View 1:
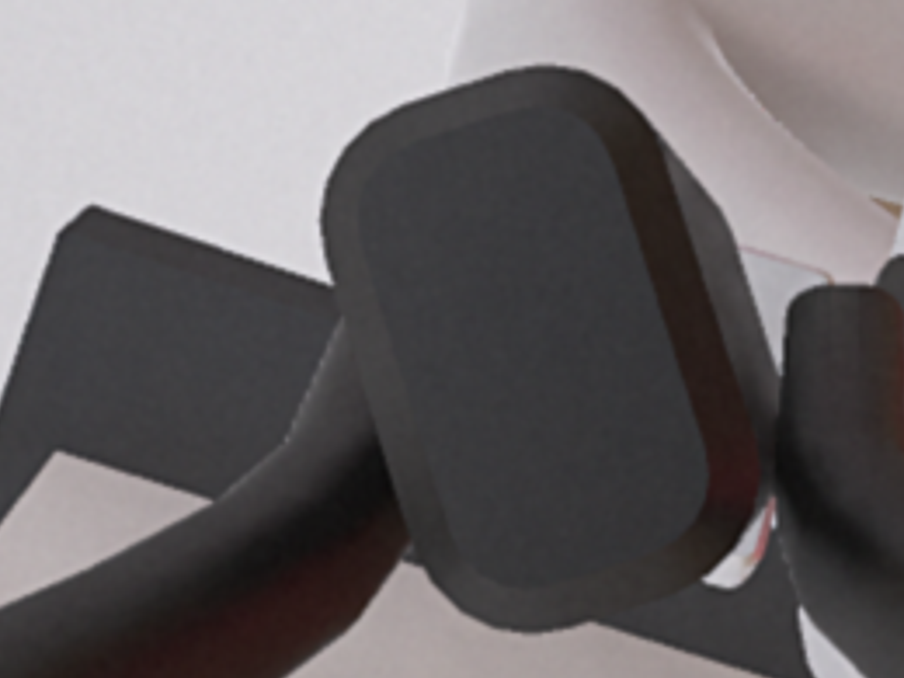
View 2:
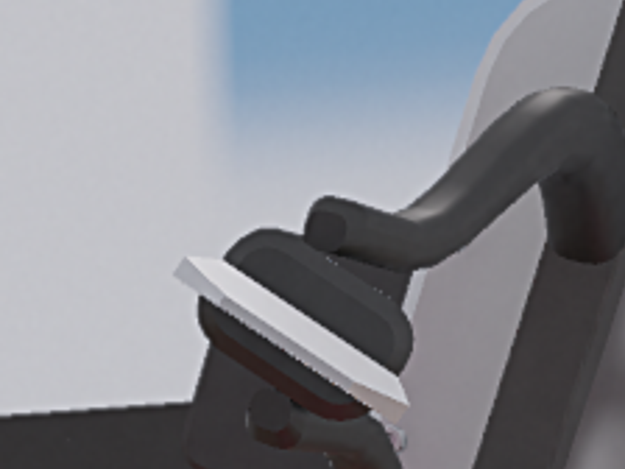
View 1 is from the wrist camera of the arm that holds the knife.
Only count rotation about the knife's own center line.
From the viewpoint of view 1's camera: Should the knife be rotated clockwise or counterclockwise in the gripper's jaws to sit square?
clockwise

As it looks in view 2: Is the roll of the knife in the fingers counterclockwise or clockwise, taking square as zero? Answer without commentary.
clockwise

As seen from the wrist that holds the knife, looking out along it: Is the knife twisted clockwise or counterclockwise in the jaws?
counterclockwise
